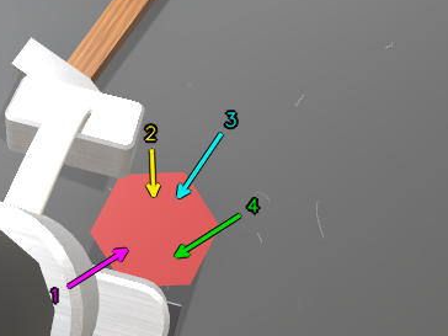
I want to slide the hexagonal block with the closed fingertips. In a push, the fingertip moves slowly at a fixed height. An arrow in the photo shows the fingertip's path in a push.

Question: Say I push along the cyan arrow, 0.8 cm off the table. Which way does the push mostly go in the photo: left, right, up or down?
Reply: down

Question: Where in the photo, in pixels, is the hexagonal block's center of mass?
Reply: (155, 230)

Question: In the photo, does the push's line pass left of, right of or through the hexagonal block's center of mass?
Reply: Through it

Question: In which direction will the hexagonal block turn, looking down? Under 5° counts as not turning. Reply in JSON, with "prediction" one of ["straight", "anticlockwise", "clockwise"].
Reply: {"prediction": "straight"}
